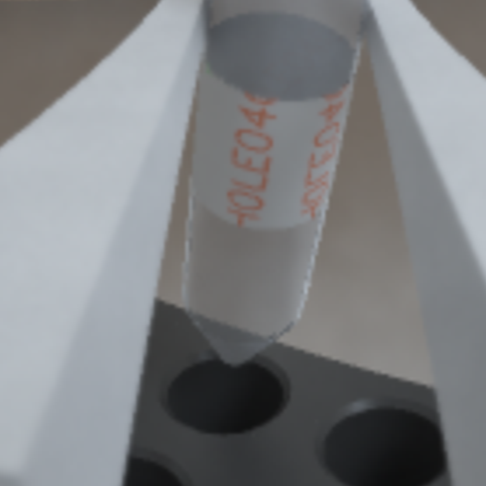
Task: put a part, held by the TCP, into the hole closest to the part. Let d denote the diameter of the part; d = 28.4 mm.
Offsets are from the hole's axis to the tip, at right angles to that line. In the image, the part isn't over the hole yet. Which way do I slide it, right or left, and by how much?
Left, 3.0 mm
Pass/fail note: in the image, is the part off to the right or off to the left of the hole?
Off to the right
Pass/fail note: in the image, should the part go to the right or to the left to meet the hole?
To the left
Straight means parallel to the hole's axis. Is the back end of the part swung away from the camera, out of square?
No
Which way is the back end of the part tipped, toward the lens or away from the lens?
Toward the lens
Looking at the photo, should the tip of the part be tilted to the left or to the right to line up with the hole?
To the right.
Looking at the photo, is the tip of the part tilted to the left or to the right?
To the left.
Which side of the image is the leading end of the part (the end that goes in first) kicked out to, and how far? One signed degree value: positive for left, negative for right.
7°
